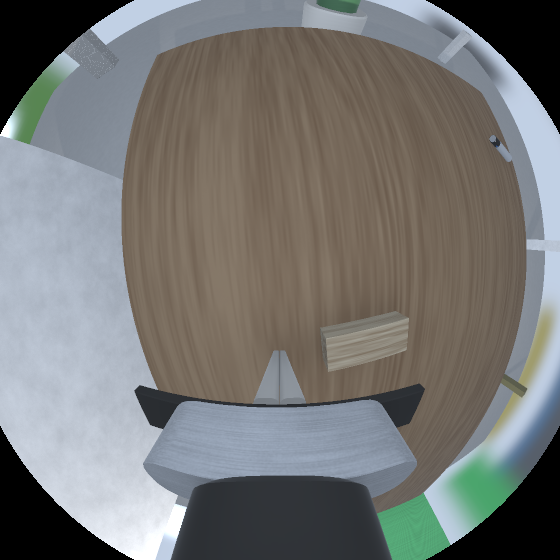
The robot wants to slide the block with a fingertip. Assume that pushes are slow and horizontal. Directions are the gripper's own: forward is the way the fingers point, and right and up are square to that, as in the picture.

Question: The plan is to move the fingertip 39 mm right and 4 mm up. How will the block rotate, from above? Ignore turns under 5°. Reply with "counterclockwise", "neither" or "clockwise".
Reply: neither

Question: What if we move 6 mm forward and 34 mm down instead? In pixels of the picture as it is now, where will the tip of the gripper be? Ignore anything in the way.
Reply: (279, 386)
